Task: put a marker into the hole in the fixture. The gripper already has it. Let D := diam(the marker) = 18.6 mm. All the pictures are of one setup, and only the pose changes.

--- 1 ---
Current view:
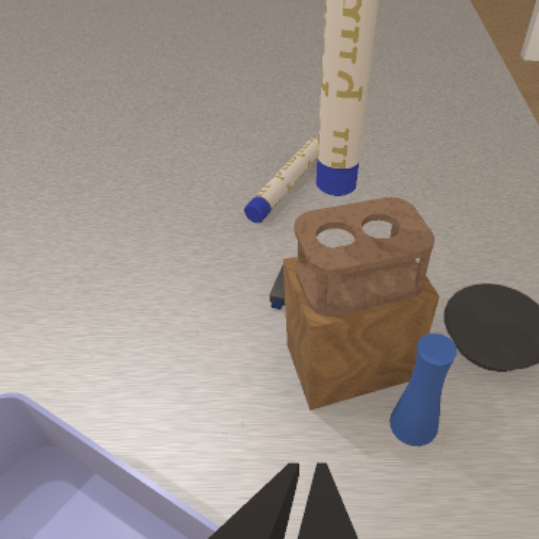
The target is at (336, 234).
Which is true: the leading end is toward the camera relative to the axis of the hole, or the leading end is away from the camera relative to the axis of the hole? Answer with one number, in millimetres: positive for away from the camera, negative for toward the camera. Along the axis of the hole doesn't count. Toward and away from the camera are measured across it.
1

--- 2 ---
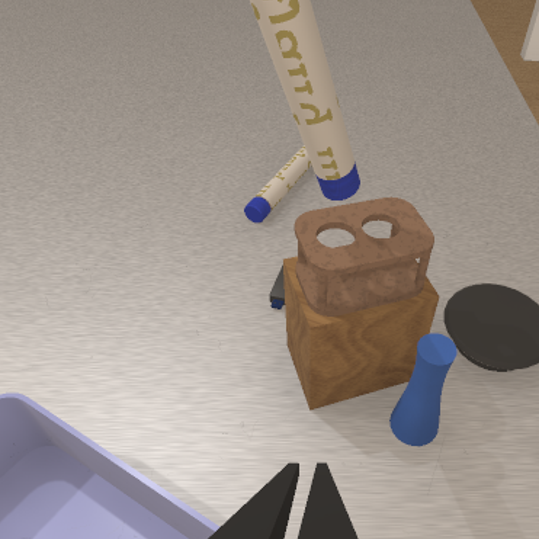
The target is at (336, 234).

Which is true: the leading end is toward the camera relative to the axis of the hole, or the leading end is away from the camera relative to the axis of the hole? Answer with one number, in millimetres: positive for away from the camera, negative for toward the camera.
4

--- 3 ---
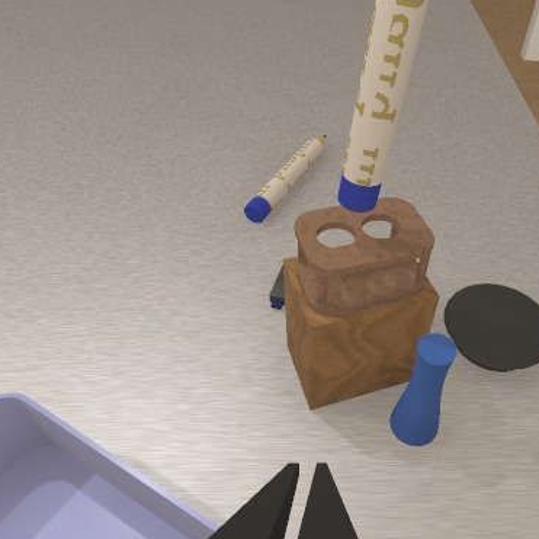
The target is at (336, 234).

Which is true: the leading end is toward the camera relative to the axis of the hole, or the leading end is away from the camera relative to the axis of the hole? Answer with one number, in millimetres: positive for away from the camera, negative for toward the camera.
1

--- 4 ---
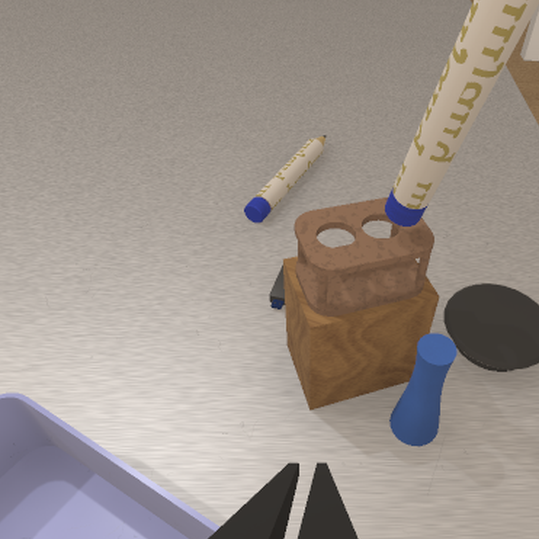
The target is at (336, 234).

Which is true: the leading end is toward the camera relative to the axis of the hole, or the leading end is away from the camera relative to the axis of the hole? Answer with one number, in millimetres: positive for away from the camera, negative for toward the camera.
7

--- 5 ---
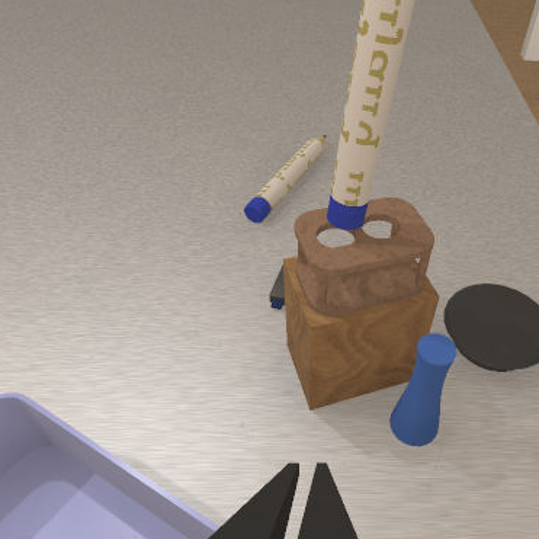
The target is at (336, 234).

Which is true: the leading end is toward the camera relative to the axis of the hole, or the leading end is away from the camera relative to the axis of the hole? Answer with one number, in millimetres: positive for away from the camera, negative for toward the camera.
4

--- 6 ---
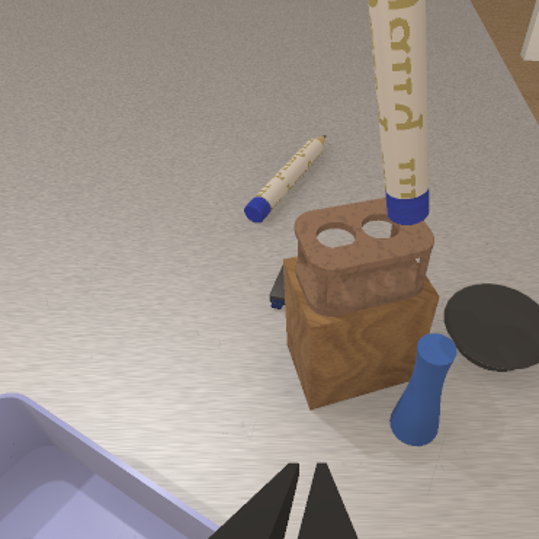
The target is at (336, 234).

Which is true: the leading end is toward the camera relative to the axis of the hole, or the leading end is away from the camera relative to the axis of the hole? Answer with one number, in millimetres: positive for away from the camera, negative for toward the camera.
-11

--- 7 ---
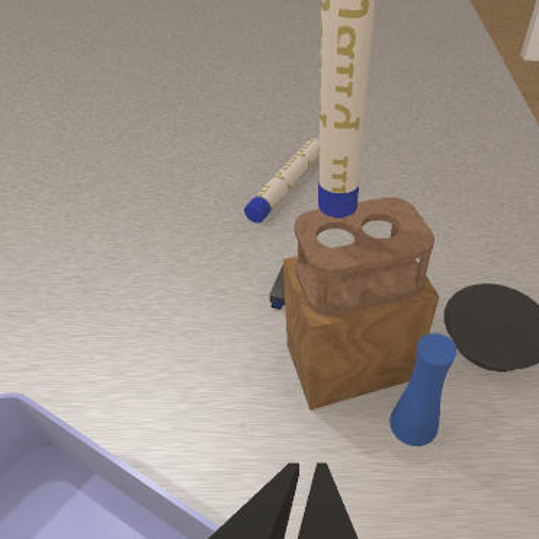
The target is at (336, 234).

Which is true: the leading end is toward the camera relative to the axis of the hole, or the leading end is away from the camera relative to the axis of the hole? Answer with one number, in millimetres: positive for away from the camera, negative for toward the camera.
0

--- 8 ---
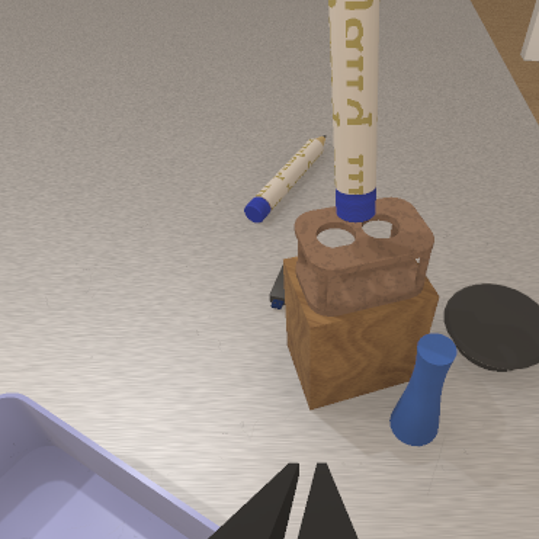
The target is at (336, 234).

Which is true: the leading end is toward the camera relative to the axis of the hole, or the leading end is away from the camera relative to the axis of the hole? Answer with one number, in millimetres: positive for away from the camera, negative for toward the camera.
-4
